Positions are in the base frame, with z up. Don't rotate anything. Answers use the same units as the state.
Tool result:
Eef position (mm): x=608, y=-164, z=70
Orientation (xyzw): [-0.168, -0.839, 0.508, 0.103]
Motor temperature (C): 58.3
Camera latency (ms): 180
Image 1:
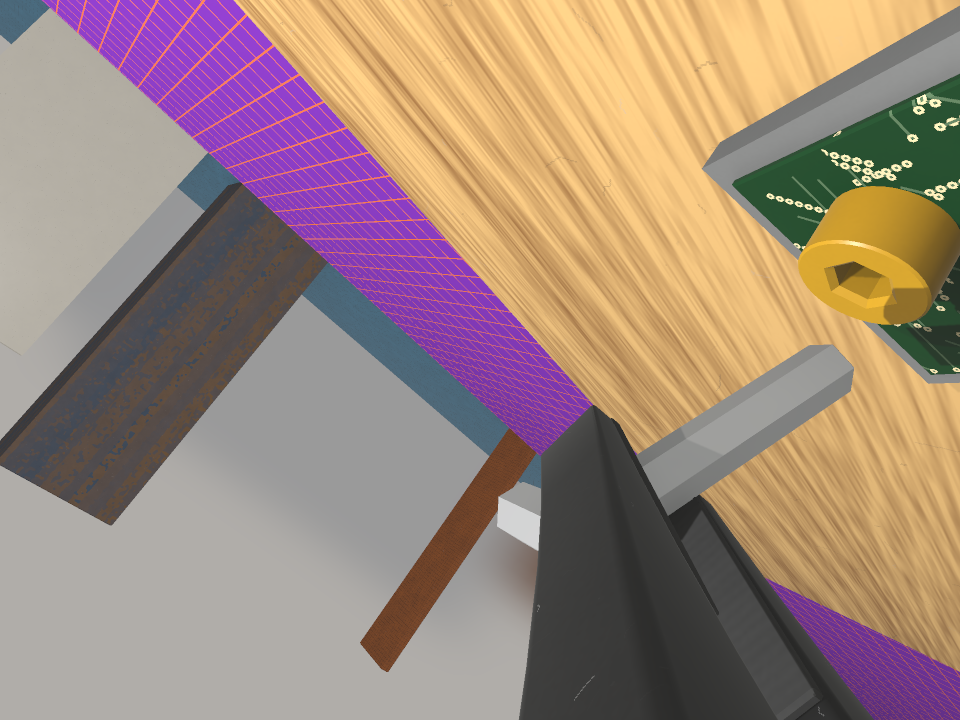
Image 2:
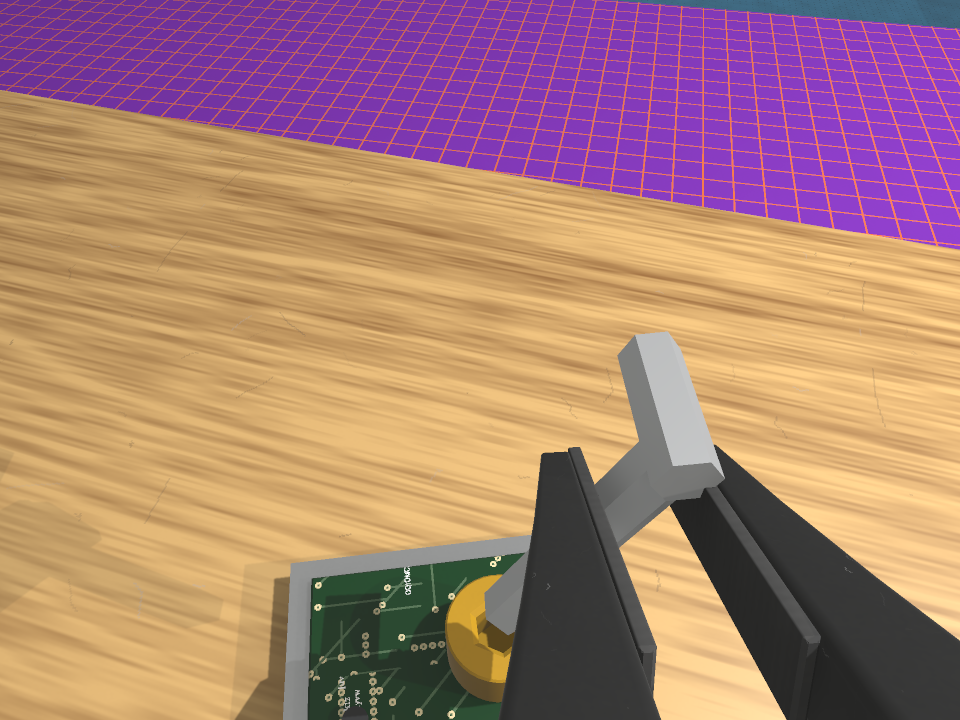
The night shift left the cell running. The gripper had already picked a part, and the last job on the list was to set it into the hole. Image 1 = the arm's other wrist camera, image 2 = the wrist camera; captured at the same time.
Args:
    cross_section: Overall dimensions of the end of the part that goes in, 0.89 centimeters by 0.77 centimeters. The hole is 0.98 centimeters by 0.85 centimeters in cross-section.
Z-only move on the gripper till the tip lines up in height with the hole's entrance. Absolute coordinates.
x=608, y=-164, z=53
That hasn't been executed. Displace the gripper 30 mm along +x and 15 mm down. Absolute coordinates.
x=638, y=-164, z=55
